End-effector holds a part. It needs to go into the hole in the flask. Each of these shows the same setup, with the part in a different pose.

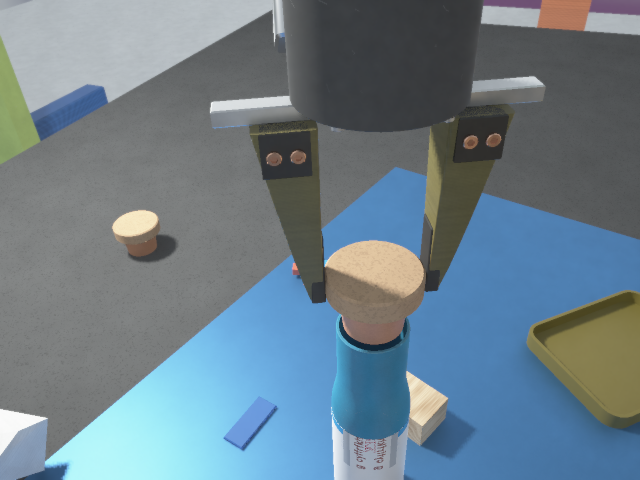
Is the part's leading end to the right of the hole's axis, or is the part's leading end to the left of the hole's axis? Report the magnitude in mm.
0.0 mm
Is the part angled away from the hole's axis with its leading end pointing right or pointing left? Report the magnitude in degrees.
0°
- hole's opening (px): (372, 324)
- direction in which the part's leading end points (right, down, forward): [0.04, 0.80, 0.60]

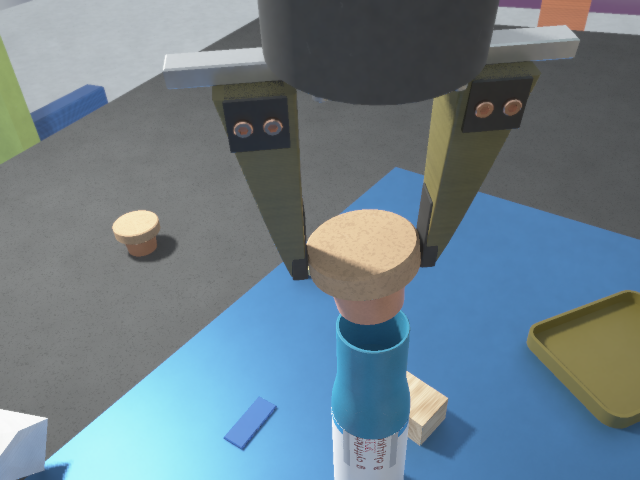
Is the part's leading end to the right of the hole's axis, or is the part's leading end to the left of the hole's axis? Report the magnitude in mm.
left, 1.5 mm
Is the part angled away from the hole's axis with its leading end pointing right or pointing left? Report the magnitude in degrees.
right, 7°
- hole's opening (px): (372, 324)
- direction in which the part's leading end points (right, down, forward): [0.16, 0.79, 0.60]

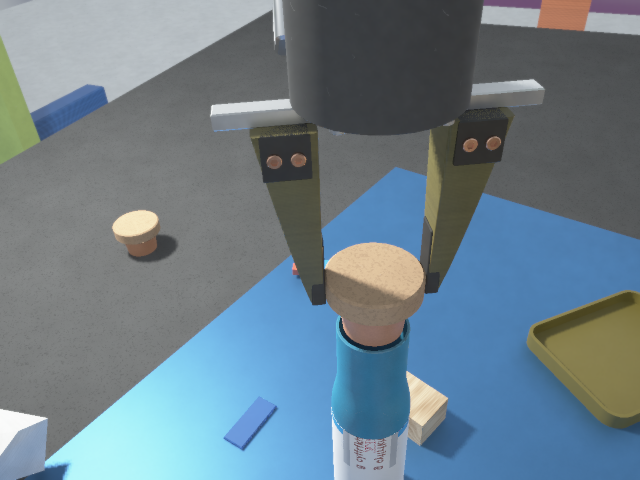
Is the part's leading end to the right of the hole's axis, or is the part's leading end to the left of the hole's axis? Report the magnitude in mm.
0.0 mm
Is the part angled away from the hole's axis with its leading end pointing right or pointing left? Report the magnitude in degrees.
0°
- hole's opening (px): (372, 324)
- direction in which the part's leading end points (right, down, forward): [0.04, 0.80, 0.60]

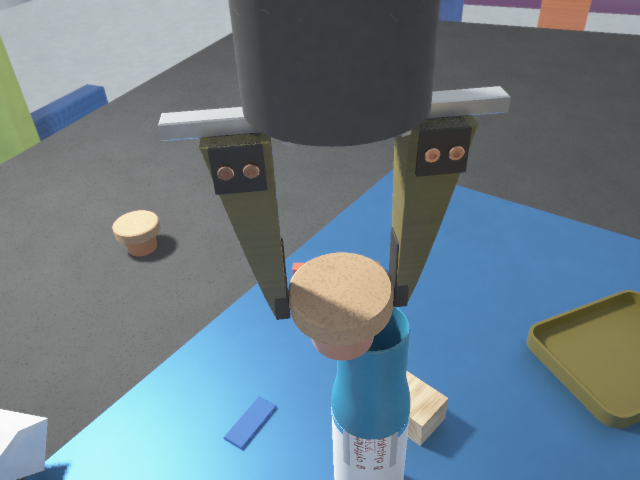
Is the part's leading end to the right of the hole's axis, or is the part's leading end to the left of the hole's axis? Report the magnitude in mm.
left, 13.6 mm
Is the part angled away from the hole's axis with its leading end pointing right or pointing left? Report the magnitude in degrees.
right, 1°
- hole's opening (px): (372, 324)
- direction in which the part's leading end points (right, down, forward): [0.05, 0.75, 0.66]

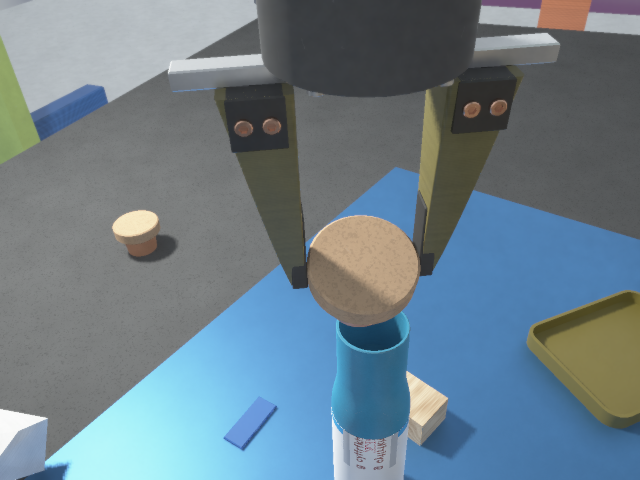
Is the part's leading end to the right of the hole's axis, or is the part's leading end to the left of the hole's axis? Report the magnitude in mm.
left, 6.8 mm
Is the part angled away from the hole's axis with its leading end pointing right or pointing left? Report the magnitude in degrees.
left, 4°
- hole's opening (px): (372, 324)
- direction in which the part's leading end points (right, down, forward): [-0.01, 0.52, 0.85]

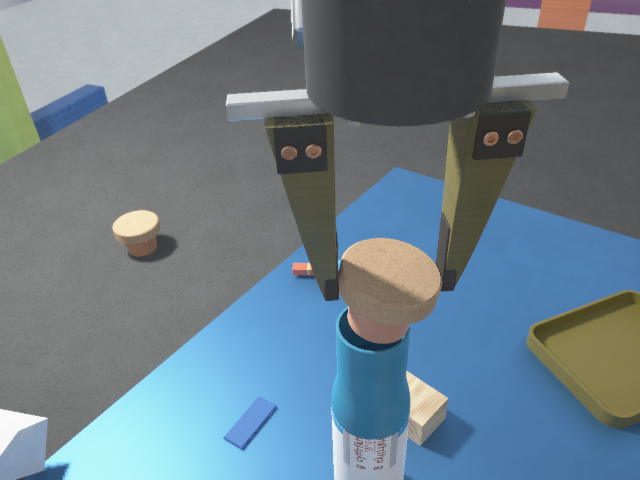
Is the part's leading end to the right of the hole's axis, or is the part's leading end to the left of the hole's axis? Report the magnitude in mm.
right, 2.1 mm
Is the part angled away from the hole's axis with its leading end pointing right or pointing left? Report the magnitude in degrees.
left, 9°
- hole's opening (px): (372, 324)
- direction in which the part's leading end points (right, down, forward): [-0.12, 0.77, 0.63]

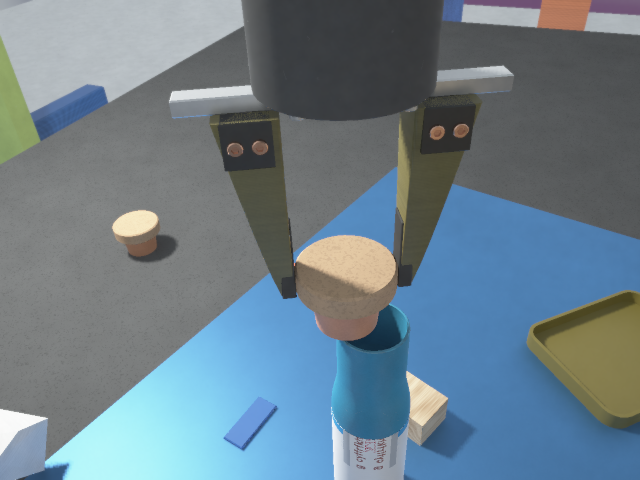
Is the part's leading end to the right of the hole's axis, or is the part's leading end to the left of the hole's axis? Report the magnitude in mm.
left, 11.9 mm
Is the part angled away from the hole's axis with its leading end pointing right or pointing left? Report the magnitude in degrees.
0°
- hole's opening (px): (372, 324)
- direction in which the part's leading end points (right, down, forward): [0.04, 0.80, 0.60]

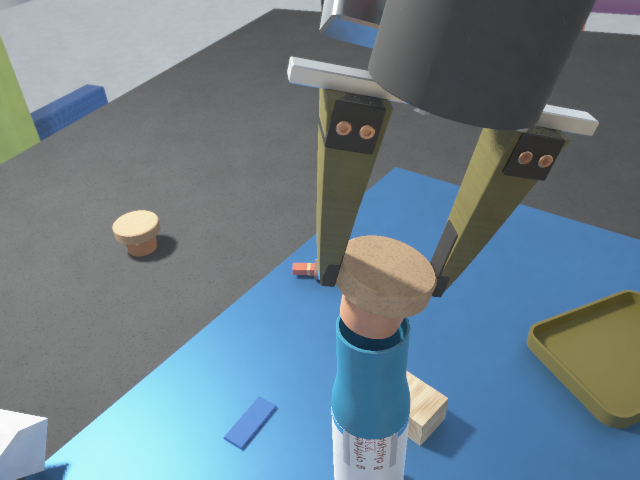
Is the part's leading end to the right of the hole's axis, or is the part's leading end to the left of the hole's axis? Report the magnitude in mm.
left, 1.8 mm
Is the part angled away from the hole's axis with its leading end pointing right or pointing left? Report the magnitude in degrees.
left, 15°
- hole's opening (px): (372, 324)
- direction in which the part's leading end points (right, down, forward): [-0.22, 0.80, 0.56]
